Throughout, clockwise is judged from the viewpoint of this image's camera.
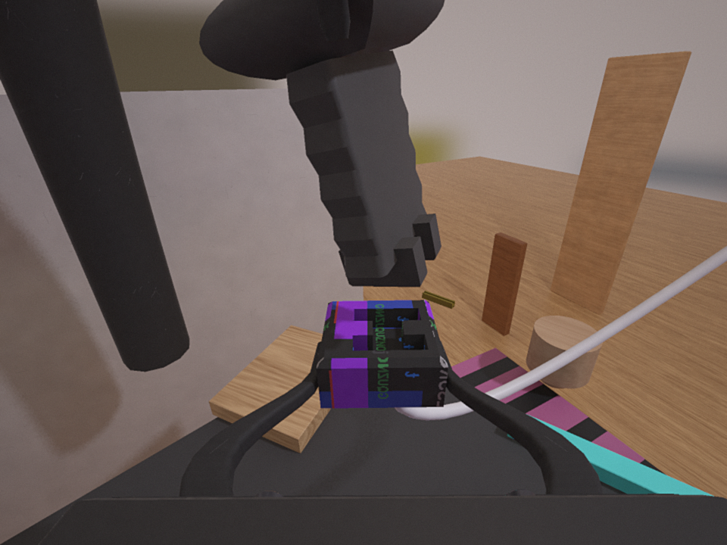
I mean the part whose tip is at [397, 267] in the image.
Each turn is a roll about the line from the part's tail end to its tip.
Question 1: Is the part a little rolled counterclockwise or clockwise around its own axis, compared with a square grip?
clockwise
